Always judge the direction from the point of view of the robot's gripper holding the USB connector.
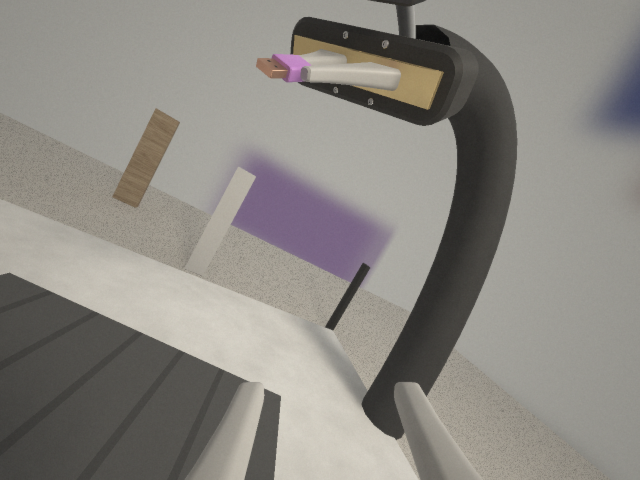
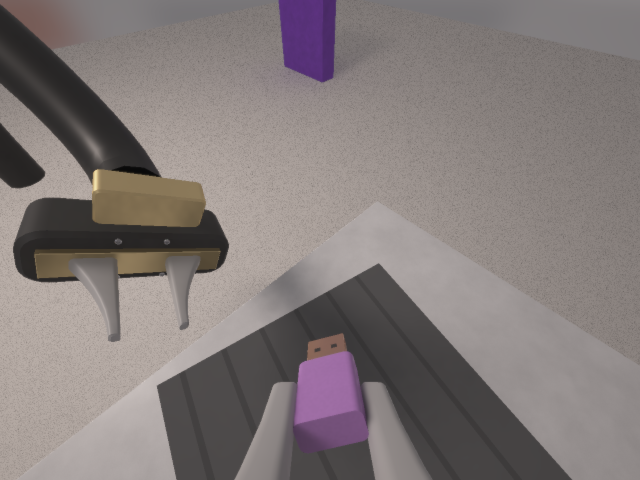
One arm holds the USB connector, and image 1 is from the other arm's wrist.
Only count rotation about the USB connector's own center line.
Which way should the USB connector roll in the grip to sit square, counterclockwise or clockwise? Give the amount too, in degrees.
clockwise, 16°
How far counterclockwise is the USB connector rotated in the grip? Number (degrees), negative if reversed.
16
